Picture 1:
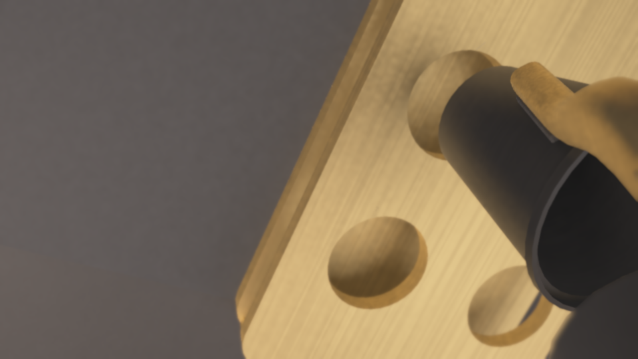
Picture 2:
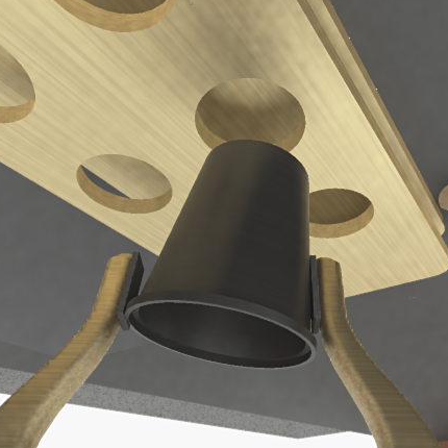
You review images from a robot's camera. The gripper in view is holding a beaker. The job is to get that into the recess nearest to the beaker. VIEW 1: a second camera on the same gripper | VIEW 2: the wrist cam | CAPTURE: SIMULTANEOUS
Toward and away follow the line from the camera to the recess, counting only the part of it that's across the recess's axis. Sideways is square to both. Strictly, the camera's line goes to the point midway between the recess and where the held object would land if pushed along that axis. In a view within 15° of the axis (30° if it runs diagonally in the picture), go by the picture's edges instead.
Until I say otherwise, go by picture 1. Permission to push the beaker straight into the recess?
Not yet. Swing the beaker's back end 3 degrees up in the image and 9 degrees closer to the camera, pivoting on its tip. Move the beaker 2.5 mm farther from the camera. Then push it straight in.
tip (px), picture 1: (489, 121)
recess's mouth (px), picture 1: (460, 107)
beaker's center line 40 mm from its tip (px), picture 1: (611, 199)
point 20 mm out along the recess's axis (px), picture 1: (497, 126)
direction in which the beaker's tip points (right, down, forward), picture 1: [-0.32, -0.45, 0.84]
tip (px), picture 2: (256, 177)
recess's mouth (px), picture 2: (250, 125)
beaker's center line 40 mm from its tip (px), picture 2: (225, 316)
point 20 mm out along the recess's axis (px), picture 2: (248, 180)
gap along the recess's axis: 19.7 mm
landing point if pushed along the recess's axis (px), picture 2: (258, 122)
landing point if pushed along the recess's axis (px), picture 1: (454, 102)
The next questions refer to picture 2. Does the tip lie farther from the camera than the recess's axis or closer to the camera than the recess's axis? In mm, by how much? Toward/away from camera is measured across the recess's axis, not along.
closer, 1.2 mm
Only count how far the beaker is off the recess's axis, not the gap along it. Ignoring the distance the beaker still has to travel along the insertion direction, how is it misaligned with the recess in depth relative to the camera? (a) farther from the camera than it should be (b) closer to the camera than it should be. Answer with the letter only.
b
